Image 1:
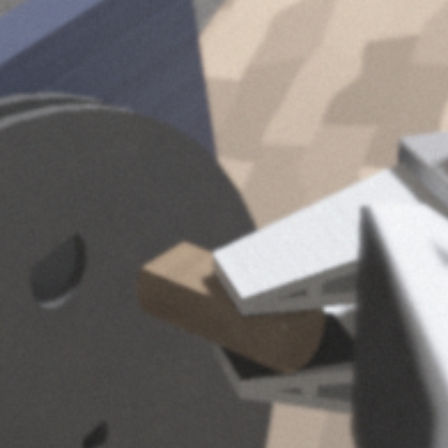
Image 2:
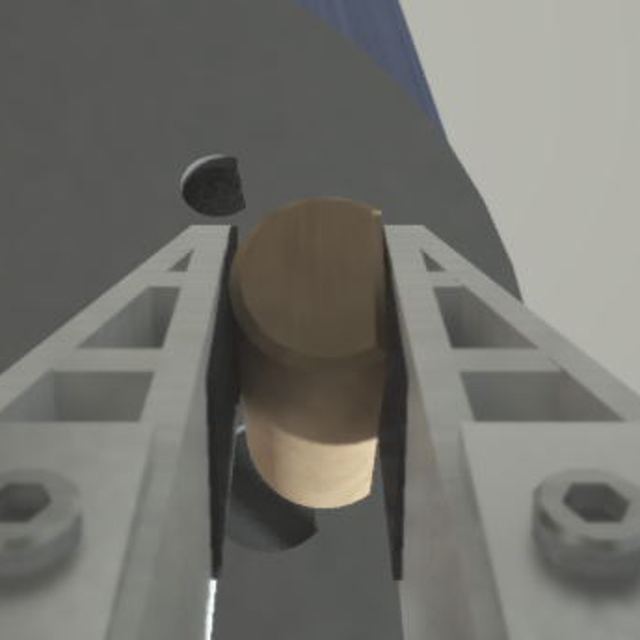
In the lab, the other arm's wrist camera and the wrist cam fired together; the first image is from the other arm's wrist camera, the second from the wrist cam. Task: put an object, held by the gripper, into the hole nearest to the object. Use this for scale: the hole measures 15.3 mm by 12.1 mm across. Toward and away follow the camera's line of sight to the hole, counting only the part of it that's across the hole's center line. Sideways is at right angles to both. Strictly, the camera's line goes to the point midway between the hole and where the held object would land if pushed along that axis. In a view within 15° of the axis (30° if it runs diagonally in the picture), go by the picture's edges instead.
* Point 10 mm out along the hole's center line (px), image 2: (270, 447)
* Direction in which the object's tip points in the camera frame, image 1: [-0.78, -0.21, 0.59]
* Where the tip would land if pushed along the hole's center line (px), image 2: (313, 515)
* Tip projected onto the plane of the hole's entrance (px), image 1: (71, 238)
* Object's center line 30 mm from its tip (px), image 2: (327, 285)
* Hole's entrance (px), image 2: (269, 483)
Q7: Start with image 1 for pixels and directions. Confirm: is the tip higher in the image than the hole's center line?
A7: Yes
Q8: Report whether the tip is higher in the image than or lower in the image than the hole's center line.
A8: Higher
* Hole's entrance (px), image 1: (58, 268)
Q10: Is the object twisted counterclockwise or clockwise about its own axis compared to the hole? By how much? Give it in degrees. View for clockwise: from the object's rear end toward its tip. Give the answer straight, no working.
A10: Clockwise, 11 degrees
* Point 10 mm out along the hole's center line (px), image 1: (96, 284)
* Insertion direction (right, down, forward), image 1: [-0.75, -0.19, 0.63]
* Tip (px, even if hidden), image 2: (323, 432)
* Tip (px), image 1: (159, 273)
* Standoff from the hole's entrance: 22.6 mm
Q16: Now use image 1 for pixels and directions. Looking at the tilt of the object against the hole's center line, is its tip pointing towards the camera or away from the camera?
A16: Towards
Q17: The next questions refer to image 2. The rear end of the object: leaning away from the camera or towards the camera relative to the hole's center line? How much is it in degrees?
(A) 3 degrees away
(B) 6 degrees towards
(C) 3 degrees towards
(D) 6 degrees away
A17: C
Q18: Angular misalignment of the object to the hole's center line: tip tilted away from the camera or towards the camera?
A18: Away
